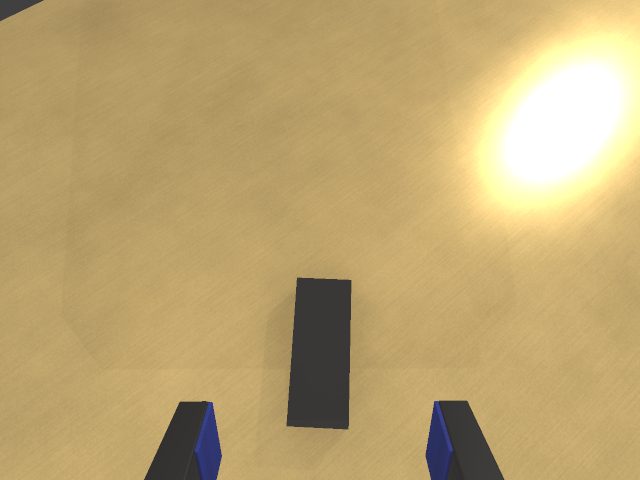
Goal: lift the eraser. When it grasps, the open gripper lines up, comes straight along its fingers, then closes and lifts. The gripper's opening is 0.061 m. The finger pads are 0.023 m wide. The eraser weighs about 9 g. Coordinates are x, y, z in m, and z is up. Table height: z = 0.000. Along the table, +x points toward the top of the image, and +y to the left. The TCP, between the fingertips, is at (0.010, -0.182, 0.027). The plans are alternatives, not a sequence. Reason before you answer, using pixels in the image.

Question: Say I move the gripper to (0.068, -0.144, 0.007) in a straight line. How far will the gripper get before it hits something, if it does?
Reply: Path of the gripper's tip: (323, 429) to (226, 262)
Height above the table: 0.027 m to 0.007 m
After 0.041 m, a finger hits the eraser at (349, 336).
Answer: About 0.041 m

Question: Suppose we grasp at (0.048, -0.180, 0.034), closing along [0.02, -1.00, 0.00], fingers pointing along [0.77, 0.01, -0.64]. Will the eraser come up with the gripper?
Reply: Open fingertips: (218, 296) and (416, 293)
Their height above the table: 0.034 m
Way in: clear.
Between the pads: nothing. They close 0.019 m to the side of it.
Answer: No

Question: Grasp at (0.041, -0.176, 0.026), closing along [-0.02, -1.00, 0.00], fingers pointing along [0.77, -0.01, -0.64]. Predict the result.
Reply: Open fingertips: (210, 320) and (401, 323)
Their height above the table: 0.026 m
Way in: clear.
Between the pads: nothing. They close 0.008 m to the side of it.
Answer: The fingers miss it, and close on air.
